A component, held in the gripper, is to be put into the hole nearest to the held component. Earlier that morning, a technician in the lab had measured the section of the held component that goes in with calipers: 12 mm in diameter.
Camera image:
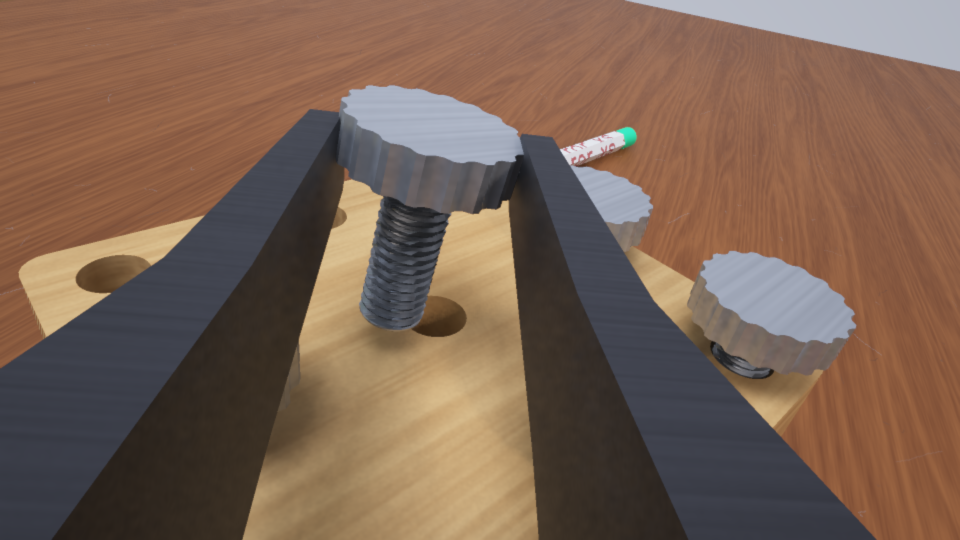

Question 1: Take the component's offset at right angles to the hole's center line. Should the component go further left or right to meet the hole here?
right
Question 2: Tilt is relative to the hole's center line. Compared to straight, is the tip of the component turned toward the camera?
Yes
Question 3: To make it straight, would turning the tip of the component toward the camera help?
No
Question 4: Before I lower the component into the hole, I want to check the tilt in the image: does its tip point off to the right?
No
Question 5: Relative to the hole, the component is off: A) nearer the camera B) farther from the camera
A
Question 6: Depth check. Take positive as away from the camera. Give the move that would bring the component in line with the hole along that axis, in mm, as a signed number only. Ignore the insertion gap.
+8.0
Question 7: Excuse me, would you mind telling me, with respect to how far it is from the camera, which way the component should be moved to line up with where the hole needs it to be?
Farther from the camera
